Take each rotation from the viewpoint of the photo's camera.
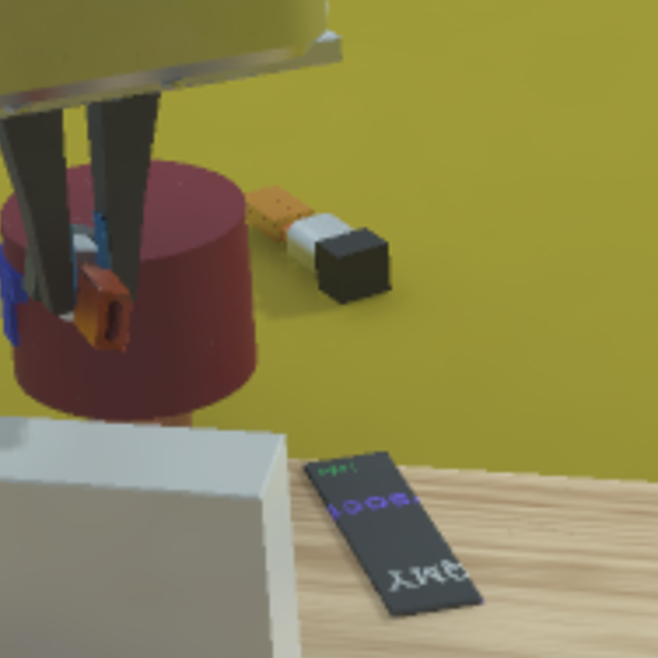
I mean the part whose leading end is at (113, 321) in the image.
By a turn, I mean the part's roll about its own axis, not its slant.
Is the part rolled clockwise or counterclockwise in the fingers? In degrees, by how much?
clockwise, 12°
